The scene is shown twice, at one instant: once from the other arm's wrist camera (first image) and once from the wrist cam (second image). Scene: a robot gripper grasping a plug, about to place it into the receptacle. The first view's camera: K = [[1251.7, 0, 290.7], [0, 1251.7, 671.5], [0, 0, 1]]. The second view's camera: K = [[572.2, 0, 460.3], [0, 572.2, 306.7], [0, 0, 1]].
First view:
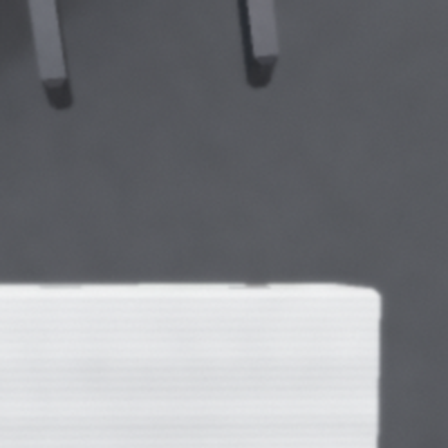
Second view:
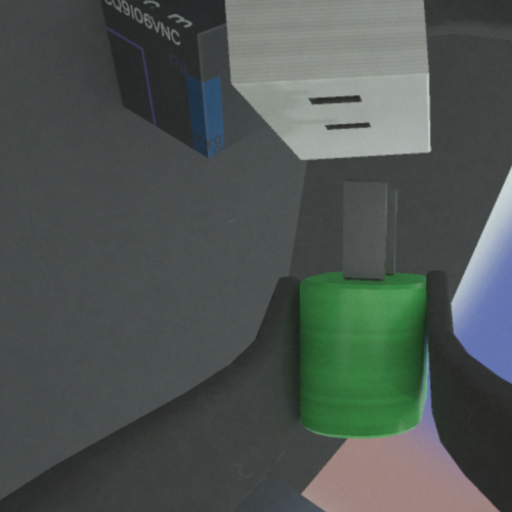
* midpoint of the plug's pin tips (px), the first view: (161, 87)
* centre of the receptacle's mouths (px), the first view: (154, 287)
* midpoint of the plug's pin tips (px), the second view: (372, 184)
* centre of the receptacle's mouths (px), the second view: (342, 114)
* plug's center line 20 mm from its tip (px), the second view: (370, 307)
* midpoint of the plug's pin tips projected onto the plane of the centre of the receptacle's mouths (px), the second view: (367, 110)
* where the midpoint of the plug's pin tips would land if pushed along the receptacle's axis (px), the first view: (167, 287)
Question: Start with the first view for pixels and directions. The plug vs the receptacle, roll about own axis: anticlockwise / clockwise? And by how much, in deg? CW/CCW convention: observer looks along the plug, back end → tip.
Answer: 3° anticlockwise
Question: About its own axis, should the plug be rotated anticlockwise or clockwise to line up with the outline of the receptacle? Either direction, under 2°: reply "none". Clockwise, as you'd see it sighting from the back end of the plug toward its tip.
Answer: clockwise
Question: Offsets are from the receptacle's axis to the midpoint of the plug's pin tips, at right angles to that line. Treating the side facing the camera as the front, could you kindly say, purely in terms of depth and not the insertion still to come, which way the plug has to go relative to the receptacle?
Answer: Toward the back
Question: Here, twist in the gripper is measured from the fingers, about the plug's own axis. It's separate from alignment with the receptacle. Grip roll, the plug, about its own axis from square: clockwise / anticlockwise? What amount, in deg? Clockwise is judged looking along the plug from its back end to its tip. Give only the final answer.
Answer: 3° anticlockwise
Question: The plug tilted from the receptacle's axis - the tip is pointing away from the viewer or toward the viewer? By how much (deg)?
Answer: 6° toward
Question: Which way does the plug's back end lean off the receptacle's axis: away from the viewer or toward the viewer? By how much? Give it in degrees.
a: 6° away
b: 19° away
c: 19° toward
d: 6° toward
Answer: a
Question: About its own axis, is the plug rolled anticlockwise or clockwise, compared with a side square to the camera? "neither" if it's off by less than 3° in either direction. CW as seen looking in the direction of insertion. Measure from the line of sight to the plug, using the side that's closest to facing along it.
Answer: neither
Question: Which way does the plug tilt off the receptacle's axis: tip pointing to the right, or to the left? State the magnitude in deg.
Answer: 6° right
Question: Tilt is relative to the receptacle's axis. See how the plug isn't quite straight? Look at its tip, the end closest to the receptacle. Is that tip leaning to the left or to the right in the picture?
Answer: Right
